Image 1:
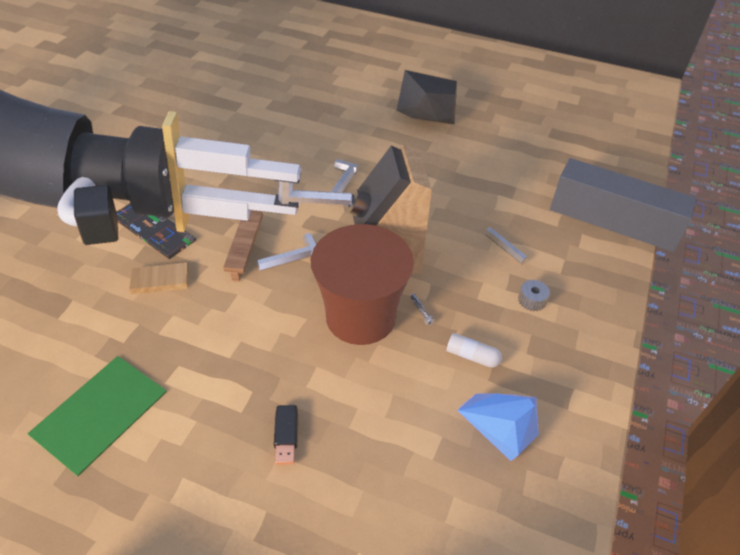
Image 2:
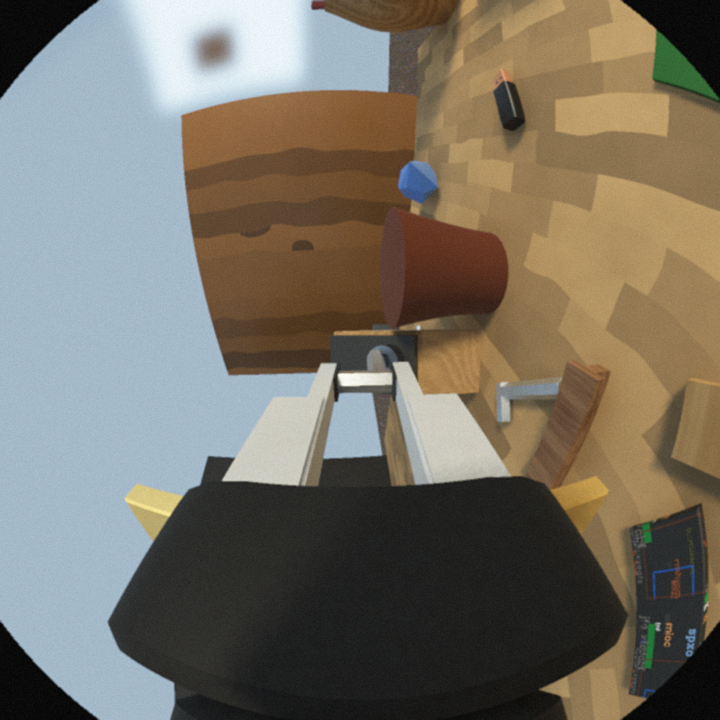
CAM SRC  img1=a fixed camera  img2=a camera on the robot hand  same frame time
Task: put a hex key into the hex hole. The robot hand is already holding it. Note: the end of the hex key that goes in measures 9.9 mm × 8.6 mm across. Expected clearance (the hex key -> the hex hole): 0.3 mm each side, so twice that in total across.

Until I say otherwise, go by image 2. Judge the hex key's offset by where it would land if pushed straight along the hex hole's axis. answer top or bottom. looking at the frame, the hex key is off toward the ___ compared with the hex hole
top
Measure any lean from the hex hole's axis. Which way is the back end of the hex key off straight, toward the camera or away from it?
Toward the camera, by 23°.
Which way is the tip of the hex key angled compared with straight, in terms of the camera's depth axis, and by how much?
Away from the camera, 23°
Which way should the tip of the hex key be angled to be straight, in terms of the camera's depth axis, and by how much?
Toward the camera, 23°
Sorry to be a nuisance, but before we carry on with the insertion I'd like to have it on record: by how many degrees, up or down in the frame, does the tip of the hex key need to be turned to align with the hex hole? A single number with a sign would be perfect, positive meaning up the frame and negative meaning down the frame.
-13°
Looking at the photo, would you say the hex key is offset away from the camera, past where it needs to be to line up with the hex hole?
Yes
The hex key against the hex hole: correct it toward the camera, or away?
toward the camera
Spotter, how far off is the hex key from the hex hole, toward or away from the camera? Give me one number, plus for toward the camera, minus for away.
-2.7 mm
